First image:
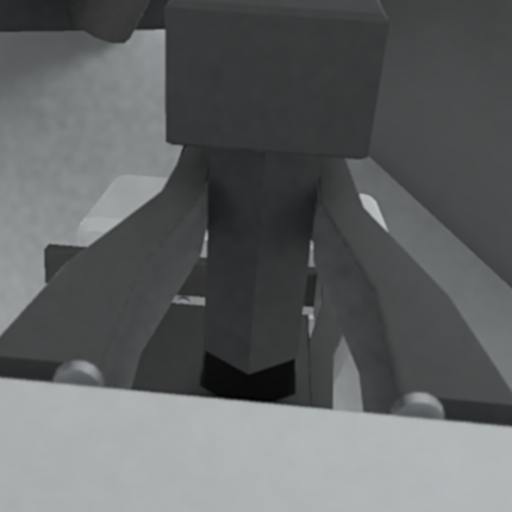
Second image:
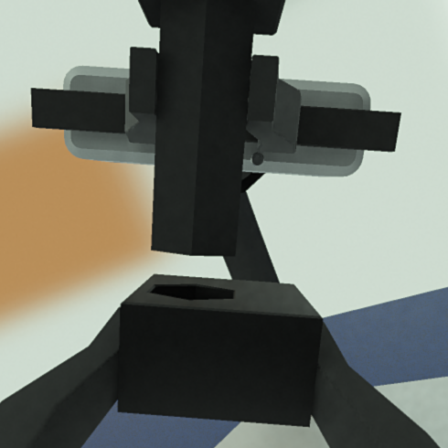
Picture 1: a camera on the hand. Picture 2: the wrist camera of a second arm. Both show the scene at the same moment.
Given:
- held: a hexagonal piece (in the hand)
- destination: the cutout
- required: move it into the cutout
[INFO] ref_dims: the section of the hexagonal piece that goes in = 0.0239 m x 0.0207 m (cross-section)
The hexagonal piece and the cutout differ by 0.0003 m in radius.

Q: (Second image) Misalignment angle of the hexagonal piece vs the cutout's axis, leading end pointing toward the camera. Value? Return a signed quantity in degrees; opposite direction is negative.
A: 0
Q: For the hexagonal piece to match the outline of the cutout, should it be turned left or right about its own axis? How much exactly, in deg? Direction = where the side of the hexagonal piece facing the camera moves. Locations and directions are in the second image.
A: 0°
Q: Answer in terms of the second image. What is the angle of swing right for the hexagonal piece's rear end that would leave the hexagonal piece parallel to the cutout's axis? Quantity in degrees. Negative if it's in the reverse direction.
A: 0
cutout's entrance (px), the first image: (248, 368)
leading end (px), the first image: (251, 334)
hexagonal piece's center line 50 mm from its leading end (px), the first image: (266, 137)
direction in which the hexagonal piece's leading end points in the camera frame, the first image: [-0.05, 0.88, 0.47]
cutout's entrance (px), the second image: (192, 291)
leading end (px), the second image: (194, 251)
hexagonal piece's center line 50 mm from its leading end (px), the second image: (208, 33)
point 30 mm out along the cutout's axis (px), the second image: (200, 171)
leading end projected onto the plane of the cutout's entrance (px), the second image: (192, 291)
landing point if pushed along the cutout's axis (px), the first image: (248, 367)
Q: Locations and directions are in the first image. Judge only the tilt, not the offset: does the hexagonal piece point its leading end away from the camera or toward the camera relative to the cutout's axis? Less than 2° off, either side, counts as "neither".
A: neither
